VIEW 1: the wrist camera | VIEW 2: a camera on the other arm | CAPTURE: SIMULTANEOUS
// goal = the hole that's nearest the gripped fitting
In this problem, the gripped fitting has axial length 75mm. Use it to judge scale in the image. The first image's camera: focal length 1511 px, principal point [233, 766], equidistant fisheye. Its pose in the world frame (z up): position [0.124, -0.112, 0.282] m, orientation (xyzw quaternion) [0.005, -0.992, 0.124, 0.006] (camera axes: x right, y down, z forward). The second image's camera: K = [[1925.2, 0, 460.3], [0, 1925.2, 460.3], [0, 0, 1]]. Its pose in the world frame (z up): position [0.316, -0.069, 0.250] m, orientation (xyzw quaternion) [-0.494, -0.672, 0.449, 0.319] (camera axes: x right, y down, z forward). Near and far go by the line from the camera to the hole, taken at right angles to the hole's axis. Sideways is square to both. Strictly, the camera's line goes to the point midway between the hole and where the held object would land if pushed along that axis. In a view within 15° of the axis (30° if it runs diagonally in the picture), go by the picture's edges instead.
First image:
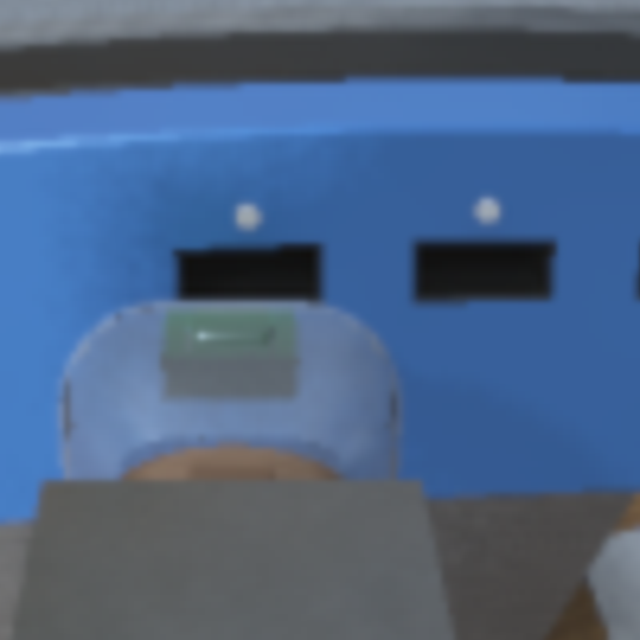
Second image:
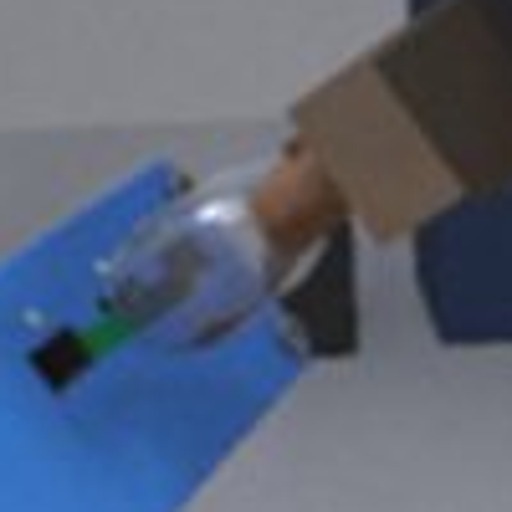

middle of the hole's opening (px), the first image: [249, 278]
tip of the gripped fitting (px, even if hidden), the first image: [230, 322]
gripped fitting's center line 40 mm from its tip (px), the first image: [231, 595]
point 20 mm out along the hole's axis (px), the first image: [268, 374]
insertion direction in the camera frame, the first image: [-0.06, -0.64, 0.76]
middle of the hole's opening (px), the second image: [62, 358]
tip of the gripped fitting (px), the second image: [106, 333]
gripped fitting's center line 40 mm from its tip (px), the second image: [357, 161]
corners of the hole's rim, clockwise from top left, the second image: [28, 358], [70, 325], [95, 358], [55, 392]
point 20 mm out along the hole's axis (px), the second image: [181, 274]
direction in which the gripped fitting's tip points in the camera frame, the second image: [-0.77, 0.44, 0.46]
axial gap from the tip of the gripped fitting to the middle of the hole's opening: 8.3 mm
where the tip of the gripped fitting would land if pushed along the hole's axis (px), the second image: [57, 368]
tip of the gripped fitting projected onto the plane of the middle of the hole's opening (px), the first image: [224, 285]

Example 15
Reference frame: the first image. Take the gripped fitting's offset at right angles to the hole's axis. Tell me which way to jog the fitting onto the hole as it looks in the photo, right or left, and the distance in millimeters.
Right, 2.3 millimeters

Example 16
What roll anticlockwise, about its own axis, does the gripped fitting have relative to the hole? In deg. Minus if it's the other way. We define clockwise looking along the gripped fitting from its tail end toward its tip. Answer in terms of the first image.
-2

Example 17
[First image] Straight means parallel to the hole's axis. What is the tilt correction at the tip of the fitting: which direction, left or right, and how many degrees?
Left, 3°

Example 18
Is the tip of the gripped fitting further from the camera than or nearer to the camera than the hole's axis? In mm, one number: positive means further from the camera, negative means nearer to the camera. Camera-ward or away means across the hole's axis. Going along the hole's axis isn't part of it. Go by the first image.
0.2

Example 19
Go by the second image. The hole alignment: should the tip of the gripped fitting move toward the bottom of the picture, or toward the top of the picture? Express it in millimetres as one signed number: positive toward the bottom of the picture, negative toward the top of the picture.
-0.6
